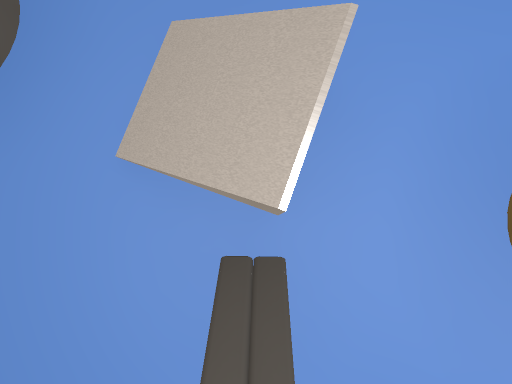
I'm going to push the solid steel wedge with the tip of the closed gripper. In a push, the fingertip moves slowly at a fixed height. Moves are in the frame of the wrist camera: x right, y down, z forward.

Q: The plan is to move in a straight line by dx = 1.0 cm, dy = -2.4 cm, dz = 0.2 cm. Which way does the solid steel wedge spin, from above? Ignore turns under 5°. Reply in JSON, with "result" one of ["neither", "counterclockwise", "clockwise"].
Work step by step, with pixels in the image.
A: The push goes from (253, 263) to (284, 187).
In the image, it goes mostly up.
The center of mass is at (243, 111).
The push's line passes right of the center of mass.
Pushing up, right of the center of mass, turns it counterclockwise.
Answer: {"result": "counterclockwise"}

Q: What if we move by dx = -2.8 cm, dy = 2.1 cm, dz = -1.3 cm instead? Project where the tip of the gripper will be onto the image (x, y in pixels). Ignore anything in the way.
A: (146, 354)

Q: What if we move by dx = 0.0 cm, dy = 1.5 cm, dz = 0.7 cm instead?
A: (253, 303)

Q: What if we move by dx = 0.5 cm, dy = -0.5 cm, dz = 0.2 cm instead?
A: (268, 246)
